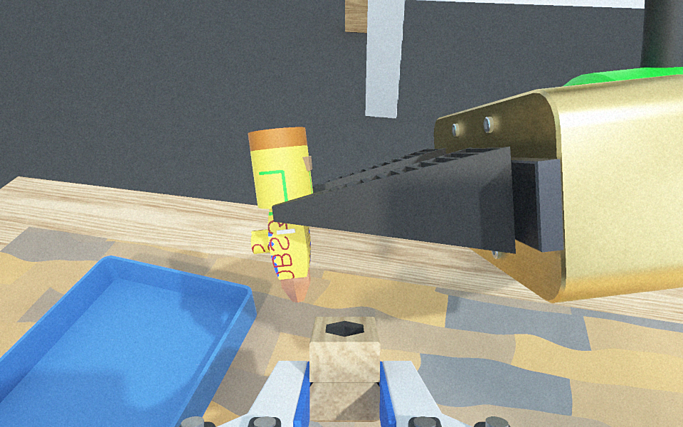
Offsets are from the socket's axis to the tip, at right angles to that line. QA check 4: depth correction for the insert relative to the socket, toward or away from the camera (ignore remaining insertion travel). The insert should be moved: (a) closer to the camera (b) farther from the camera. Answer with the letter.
a

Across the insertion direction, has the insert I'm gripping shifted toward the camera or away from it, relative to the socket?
It has shifted away from the camera.

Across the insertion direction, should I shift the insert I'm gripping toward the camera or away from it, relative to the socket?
I should shift it toward the camera.

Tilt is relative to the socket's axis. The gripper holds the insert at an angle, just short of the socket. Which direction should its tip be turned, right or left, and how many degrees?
Left, 6 degrees

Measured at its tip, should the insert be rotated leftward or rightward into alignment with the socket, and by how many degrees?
Leftward, 6°

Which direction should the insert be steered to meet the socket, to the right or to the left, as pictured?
It should be steered to the right.

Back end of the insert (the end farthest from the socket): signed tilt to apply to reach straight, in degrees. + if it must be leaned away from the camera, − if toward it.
3°
